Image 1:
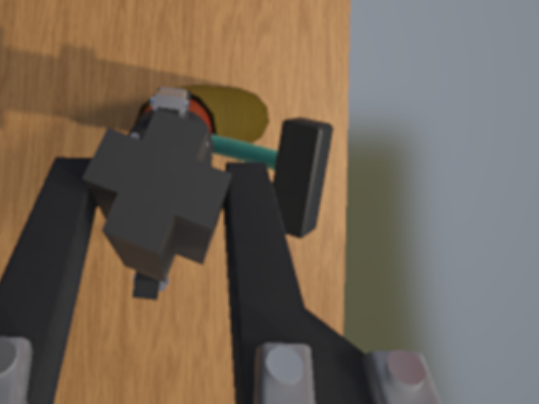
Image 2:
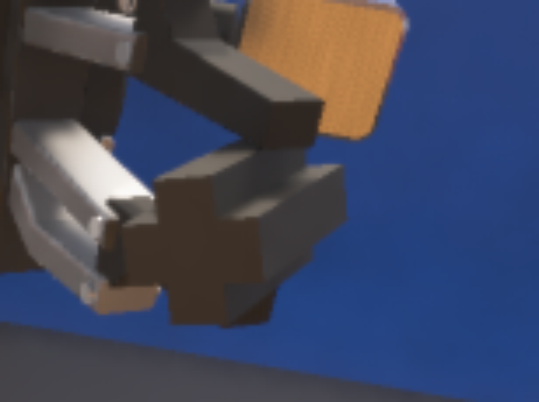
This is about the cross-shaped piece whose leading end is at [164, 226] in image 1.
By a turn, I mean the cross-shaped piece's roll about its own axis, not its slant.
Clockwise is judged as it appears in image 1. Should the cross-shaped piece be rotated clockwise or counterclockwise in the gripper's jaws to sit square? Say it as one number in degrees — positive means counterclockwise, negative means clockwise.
19.7
